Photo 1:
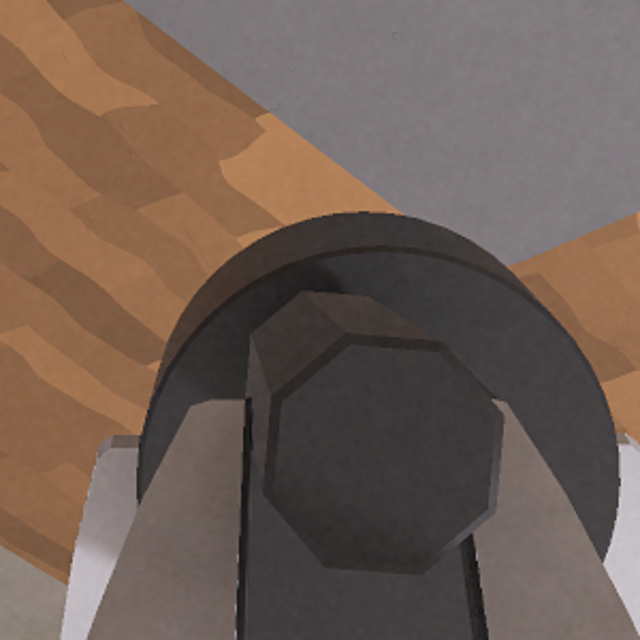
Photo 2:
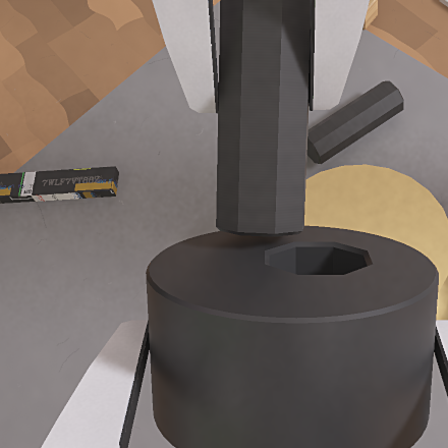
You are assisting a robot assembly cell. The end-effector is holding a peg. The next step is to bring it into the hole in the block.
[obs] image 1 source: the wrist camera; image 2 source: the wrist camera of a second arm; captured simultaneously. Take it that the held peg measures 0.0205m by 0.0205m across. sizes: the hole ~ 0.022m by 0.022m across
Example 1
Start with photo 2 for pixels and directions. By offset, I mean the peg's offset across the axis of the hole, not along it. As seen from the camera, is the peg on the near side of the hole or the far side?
far

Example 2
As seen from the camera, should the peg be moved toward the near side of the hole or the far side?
near

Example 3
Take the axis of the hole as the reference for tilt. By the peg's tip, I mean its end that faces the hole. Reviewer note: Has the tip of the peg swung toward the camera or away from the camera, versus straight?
The tip has swung 7° toward the camera.

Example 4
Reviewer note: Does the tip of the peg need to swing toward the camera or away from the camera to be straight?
The tip needs to swing 7° away from the camera.

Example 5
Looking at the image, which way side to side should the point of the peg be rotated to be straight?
Right

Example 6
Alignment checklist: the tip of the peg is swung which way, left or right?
left
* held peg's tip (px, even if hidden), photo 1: (327, 372)
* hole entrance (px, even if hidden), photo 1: (425, 454)
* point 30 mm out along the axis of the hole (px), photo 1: (453, 531)
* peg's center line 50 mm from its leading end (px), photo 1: (367, 429)
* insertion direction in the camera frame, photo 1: [-0.02, -0.13, 0.99]
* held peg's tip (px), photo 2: (260, 230)
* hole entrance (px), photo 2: (317, 257)
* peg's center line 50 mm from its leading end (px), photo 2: (267, 15)
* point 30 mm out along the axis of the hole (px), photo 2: (320, 124)
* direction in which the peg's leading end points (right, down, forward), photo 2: [-0.03, 0.98, 0.17]
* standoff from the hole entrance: 3.0 mm
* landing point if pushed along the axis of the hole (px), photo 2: (260, 242)
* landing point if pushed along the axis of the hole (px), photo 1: (326, 367)
